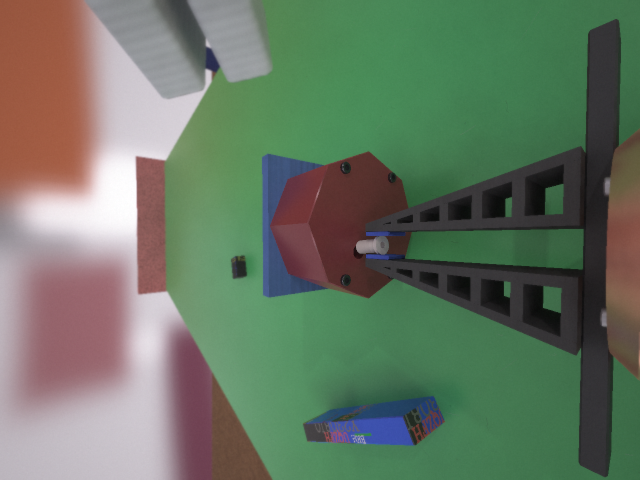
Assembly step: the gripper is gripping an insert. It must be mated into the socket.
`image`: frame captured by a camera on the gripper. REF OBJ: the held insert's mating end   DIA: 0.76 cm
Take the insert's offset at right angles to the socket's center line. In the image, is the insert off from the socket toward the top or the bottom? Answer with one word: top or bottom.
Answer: top
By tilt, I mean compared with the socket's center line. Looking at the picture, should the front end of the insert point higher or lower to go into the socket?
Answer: higher
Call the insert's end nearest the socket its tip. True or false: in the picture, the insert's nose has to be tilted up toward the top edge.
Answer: True
